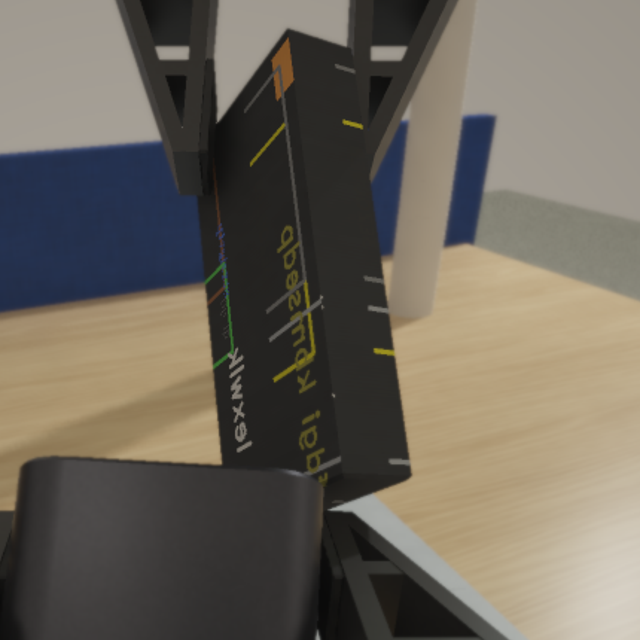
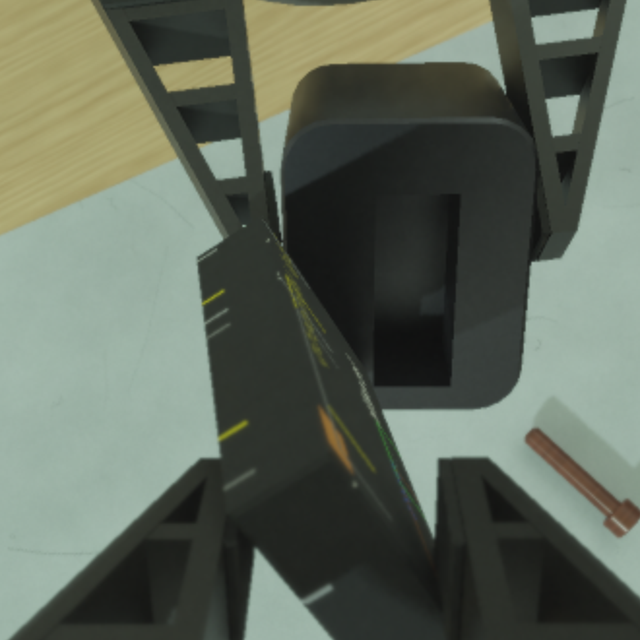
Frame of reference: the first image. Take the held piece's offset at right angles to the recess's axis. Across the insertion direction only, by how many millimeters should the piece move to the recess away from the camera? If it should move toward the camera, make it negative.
-1.8 mm
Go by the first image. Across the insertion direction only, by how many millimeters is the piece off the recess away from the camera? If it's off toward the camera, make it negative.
+1.8 mm
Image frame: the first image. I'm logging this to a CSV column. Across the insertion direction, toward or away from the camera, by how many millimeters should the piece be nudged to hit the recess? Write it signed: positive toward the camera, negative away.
1.8
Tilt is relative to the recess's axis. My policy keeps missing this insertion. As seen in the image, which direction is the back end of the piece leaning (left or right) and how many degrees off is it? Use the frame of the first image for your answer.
Left, 9 degrees
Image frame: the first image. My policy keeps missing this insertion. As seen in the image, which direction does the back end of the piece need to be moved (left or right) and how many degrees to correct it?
Right, 9 degrees
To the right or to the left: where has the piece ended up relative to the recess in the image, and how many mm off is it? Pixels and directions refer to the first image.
To the right, 21.3 mm
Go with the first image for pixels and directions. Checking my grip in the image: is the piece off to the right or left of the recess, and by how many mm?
Right, 21.3 mm
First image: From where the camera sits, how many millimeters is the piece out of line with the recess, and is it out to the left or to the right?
21.3 mm, to the right
